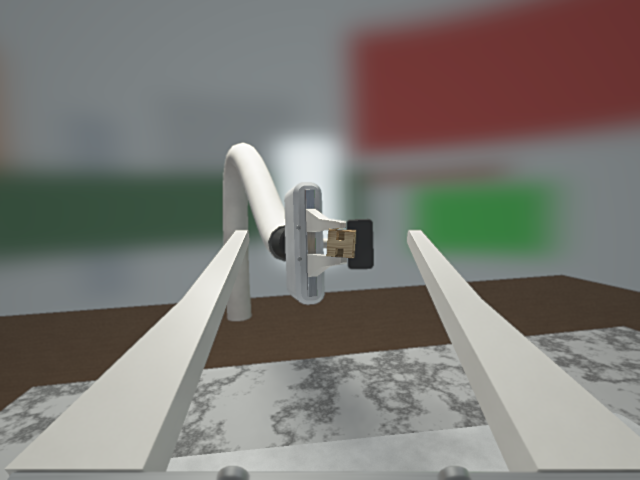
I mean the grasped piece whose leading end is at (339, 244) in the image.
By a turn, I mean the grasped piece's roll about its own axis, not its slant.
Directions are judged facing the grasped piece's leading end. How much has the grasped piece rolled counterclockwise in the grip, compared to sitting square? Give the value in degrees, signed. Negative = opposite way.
-6
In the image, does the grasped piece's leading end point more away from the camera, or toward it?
toward
